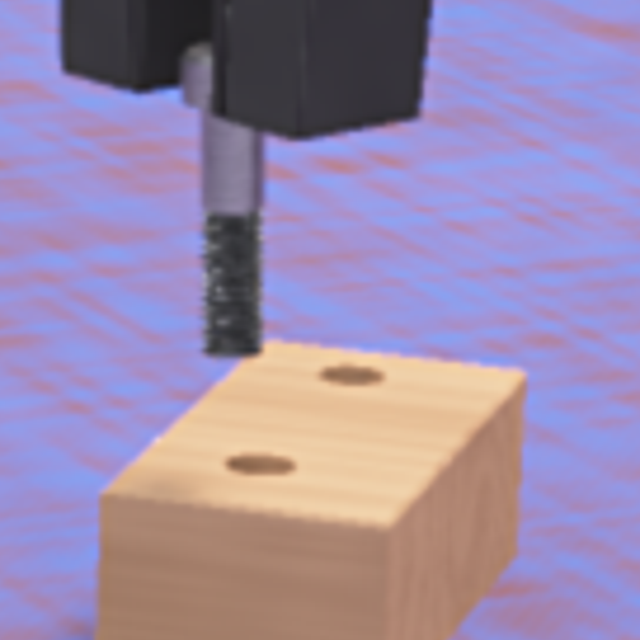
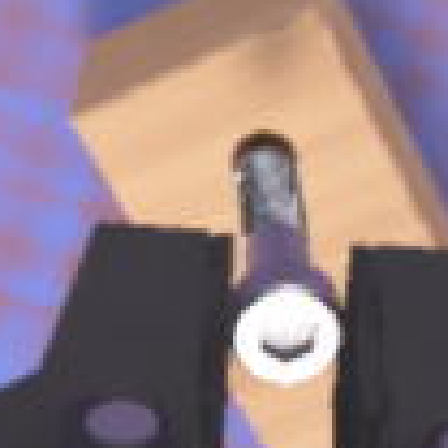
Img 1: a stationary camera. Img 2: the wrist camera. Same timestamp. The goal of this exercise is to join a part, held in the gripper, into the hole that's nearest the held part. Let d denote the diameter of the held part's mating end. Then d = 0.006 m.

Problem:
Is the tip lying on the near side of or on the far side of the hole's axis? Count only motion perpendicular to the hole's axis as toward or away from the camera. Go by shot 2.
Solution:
Near side
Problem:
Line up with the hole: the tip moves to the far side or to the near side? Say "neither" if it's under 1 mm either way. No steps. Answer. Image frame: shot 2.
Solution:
Far side
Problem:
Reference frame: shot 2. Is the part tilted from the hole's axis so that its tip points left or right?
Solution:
Left
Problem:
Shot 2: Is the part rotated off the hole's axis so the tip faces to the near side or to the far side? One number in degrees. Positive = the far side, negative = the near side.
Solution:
-1
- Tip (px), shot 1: (232,354)
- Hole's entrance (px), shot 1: (260,465)
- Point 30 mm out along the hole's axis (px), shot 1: (273,149)
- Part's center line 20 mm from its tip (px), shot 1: (232,138)
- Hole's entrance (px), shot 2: (264,160)
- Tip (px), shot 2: (267,176)
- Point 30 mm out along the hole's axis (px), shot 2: (261,316)
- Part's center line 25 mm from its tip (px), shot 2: (285,318)
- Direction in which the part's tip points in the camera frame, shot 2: [-0.07, -0.52, 0.85]
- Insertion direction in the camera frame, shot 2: [0.00, -0.51, 0.86]
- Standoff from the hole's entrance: 1.13 cm
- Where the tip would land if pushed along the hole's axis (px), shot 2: (268,124)
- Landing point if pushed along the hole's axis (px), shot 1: (228,472)
